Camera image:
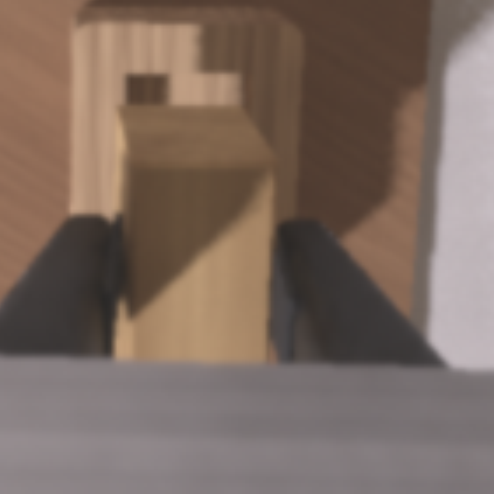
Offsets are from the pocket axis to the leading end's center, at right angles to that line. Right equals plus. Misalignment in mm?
-2.6 mm
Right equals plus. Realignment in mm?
2.6 mm
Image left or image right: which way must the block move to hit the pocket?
Image right
